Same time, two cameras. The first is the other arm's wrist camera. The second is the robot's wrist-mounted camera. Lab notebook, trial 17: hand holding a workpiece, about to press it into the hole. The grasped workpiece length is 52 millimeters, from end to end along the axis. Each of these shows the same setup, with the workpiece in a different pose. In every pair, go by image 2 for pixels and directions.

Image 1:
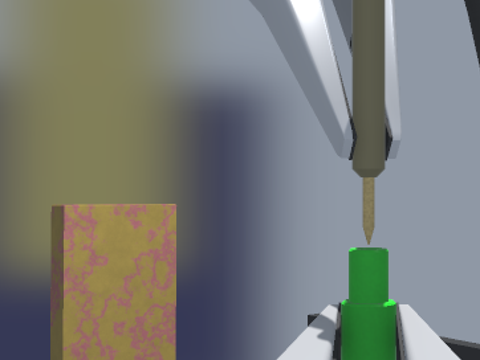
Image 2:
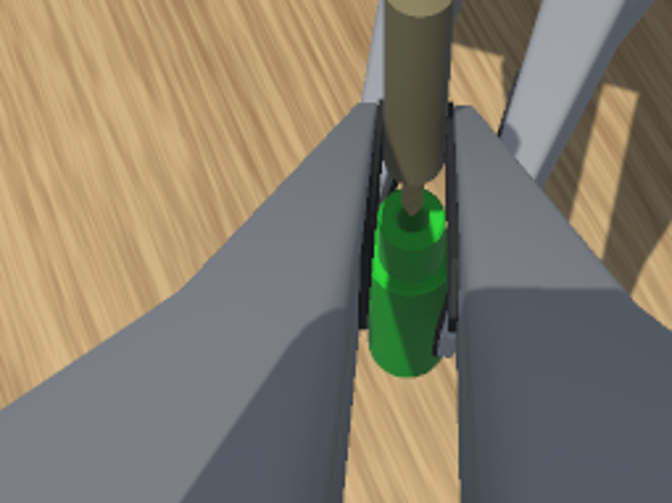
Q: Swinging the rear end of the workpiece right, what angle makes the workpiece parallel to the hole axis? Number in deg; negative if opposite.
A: 0
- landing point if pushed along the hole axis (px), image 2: (411, 217)
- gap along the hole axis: 0.8 mm

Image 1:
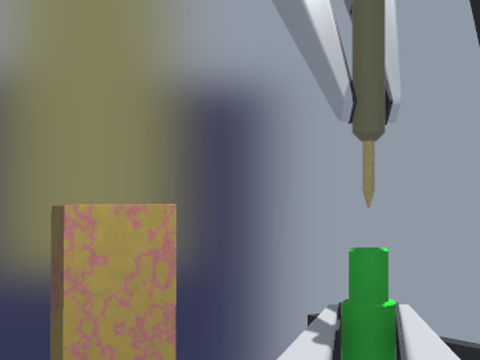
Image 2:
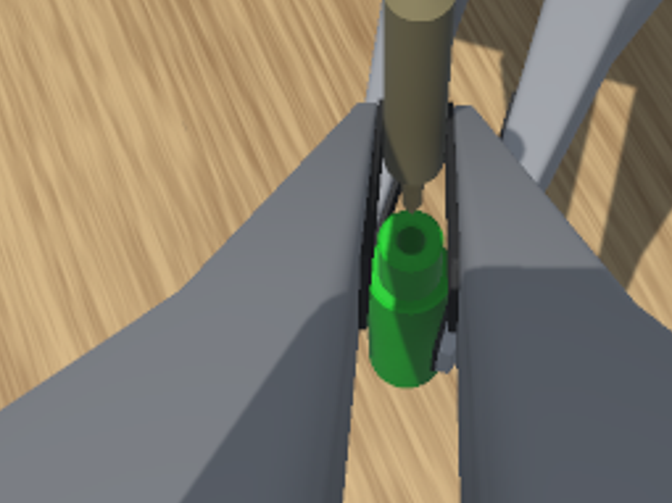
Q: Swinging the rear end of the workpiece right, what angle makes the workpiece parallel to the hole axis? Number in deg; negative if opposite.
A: 0
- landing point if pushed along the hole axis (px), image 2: (410, 239)
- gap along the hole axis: 8.1 mm

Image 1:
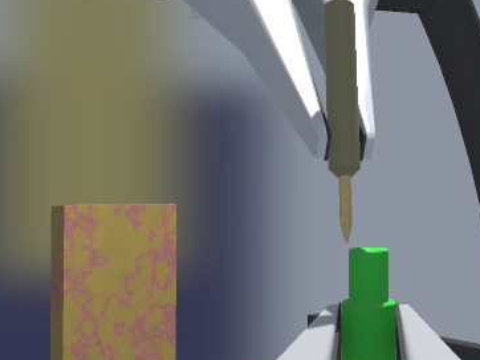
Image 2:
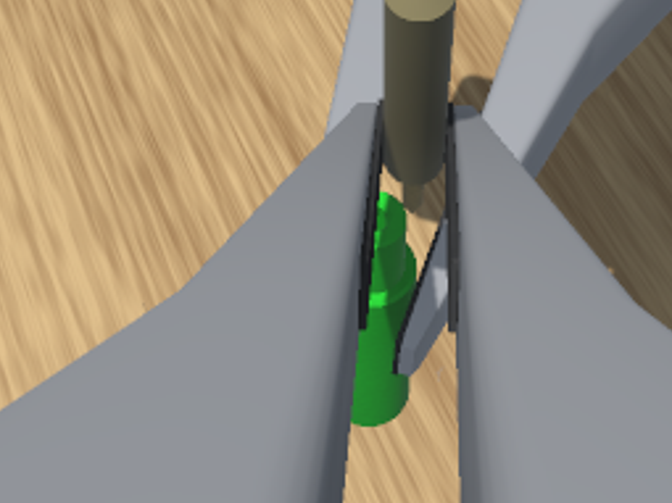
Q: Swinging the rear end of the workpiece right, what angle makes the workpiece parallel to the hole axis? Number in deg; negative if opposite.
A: 1
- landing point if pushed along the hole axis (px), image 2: (411, 218)
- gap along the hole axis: 1.2 mm

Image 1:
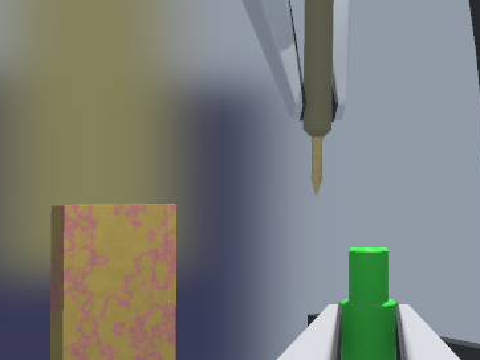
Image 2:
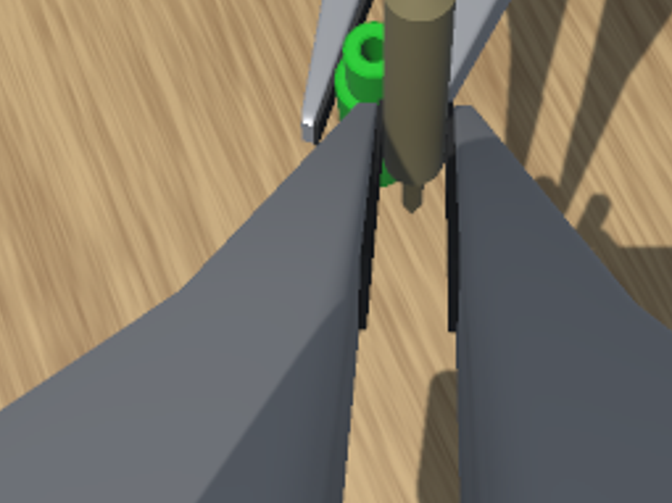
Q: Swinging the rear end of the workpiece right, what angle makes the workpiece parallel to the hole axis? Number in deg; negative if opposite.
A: -1
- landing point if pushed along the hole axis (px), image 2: (411, 237)
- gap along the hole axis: 10.6 mm

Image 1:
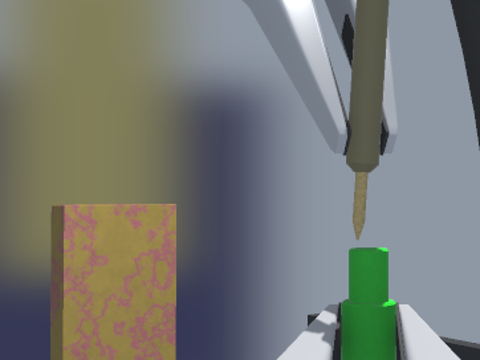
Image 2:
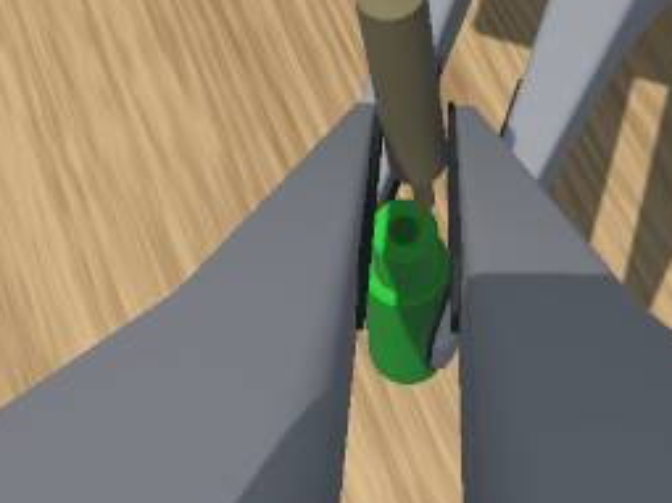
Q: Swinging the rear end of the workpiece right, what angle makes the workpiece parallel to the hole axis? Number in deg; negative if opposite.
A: 4
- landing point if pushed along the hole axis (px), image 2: (426, 219)
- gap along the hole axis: 1.8 mm
